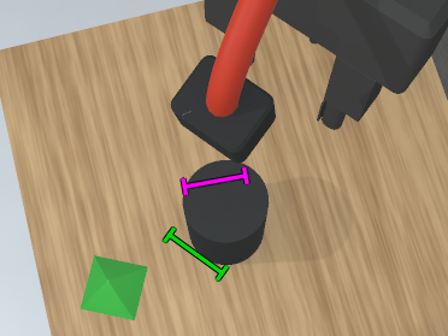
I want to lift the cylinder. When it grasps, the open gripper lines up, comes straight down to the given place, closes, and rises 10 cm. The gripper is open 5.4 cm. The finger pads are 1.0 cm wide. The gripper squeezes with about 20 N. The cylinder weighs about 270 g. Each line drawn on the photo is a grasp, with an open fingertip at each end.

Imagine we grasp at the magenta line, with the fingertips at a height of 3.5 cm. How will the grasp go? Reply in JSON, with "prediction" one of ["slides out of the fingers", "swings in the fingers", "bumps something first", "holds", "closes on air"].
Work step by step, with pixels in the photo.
Open fingertips: (184, 186) and (245, 175)
Way in: clear.
The fingers overlap it by 4.7 cm from their tips.
They meet a corner or a slope.
That's too steep for friction to hold.
Answer: {"prediction": "slides out of the fingers"}
